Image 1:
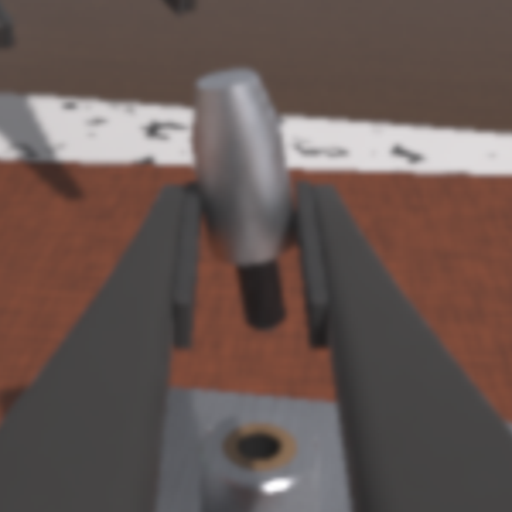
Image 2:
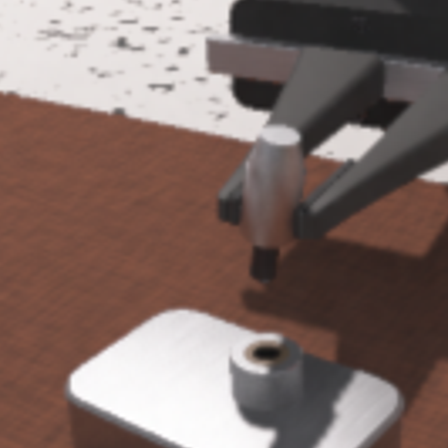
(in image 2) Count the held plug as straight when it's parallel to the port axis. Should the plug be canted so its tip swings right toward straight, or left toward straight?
Right
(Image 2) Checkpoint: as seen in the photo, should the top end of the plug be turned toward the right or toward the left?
left
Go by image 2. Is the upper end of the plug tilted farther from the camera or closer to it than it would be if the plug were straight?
closer
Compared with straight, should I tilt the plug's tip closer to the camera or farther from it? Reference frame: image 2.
Closer to the camera.
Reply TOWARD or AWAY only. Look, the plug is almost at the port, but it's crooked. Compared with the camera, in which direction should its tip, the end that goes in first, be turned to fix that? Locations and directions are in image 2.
TOWARD
